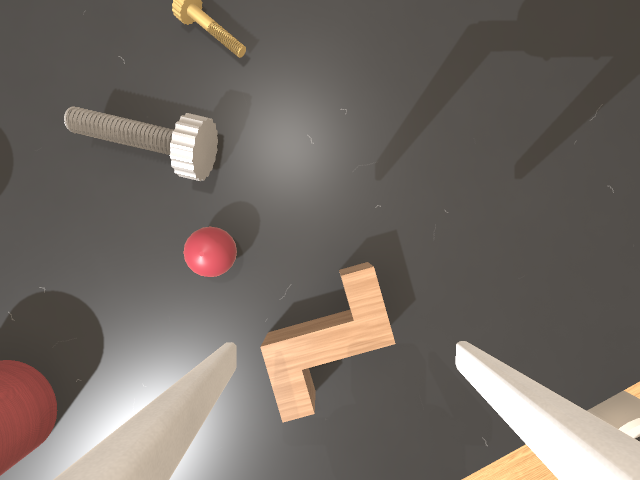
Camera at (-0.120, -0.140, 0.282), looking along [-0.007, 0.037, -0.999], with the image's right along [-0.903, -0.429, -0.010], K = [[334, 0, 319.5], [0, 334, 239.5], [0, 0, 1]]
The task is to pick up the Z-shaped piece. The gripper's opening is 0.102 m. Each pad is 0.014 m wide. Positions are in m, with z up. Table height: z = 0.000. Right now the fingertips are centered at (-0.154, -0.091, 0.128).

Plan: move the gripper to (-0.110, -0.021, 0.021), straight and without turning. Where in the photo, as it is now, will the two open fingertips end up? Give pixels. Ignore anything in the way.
(183, 358) and (311, 357)

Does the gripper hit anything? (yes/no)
yes

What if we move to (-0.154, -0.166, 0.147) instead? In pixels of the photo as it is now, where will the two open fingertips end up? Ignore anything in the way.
(302, 207) and (557, 205)

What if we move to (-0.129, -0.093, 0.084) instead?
(218, 305) and (389, 304)

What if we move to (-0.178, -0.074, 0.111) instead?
(272, 389) and (468, 389)

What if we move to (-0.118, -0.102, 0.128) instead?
(175, 300) and (395, 299)
